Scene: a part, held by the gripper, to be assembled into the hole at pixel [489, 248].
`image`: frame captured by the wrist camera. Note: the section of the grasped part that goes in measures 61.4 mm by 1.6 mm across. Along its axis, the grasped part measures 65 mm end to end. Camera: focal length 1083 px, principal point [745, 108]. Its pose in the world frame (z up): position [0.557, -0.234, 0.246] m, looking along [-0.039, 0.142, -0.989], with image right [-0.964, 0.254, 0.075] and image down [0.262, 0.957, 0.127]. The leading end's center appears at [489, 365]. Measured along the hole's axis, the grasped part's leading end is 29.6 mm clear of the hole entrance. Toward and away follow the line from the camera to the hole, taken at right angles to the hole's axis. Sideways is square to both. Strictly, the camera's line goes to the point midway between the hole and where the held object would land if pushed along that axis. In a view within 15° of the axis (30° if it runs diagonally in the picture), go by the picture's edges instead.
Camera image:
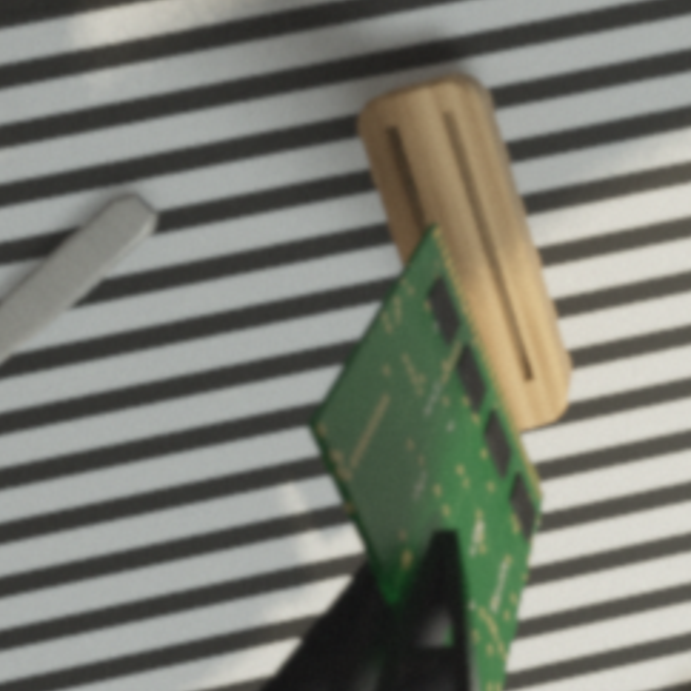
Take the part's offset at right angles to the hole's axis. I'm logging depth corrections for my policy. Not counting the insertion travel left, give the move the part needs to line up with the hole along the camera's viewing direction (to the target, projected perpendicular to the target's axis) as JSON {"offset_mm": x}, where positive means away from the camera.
{"offset_mm": -11.4}
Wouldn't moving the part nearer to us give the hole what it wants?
Yes
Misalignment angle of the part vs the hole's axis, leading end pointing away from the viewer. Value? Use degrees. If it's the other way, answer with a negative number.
-9
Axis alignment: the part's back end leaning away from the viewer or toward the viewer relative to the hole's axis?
Away
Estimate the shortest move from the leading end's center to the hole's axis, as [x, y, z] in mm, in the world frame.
[0.2, -15.8, 0.0]
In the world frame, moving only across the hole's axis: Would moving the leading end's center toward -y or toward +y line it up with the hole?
-y
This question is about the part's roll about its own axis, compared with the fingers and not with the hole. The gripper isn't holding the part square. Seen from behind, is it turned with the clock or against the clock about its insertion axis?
It's turned against the clock.
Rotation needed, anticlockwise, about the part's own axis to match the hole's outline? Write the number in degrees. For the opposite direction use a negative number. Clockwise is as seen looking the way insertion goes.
-1
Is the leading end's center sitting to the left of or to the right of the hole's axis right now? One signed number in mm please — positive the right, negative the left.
10.9
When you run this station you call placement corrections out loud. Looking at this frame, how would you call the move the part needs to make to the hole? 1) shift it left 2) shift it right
1
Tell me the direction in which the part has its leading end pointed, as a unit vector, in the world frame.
[-0.07, -0.15, -0.99]
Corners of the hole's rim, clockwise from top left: [441, 113], [453, 110], [535, 378], [524, 381]
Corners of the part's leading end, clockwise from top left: [431, 229], [439, 226], [543, 490], [535, 492]
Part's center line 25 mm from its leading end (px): [462, 440]
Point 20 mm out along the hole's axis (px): [473, 274]
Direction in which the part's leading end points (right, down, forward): [-0.04, -0.29, 0.96]
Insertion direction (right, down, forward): [-0.07, -0.13, 0.99]
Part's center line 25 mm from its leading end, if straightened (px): [466, 418]
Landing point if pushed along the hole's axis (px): [511, 316]
